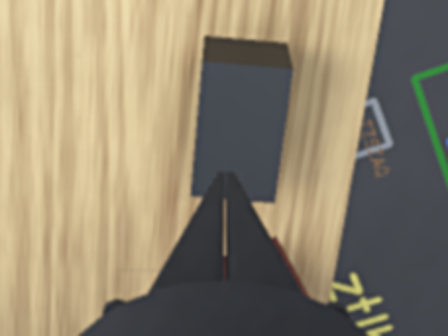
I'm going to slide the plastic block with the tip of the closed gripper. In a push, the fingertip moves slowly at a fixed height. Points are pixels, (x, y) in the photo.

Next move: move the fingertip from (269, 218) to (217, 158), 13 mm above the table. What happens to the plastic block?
It slides, and turns clockwise by about 15° (seen from above).
